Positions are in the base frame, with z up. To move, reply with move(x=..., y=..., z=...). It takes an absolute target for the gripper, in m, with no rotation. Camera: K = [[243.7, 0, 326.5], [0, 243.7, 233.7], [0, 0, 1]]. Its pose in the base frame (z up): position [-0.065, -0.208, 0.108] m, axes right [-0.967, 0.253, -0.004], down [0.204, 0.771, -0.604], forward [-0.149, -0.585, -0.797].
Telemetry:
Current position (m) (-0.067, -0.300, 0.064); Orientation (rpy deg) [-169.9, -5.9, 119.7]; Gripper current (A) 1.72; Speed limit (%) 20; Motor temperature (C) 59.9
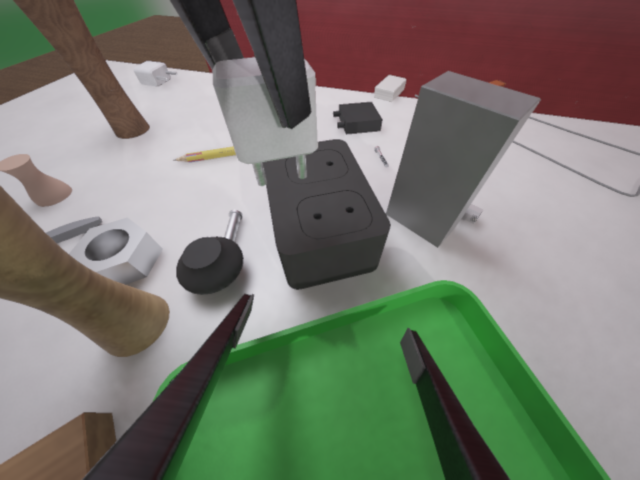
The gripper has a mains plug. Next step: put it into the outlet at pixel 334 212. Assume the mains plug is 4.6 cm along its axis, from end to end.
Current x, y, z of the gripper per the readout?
(-0.067, -0.300, 0.064)
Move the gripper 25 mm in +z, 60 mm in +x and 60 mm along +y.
move(x=-0.007, y=-0.240, z=0.089)
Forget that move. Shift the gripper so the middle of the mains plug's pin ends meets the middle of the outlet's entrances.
move(x=-0.092, y=-0.298, z=0.037)
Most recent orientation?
[-169.9, -5.9, 119.7]
